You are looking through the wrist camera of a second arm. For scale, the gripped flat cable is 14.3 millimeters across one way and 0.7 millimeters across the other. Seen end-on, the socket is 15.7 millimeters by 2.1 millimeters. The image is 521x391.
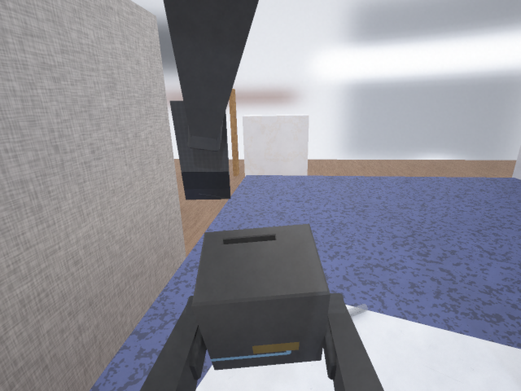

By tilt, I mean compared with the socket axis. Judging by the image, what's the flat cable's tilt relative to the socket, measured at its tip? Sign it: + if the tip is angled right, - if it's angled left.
-5°
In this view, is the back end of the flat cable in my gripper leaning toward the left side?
No
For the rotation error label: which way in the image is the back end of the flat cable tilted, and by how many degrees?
Right, 5°
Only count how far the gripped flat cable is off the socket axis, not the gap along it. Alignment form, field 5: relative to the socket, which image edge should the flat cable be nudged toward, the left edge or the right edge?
Right edge
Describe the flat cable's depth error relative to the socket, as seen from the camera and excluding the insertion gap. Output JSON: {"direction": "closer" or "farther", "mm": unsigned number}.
{"direction": "farther", "mm": 15}
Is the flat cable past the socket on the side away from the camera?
Yes
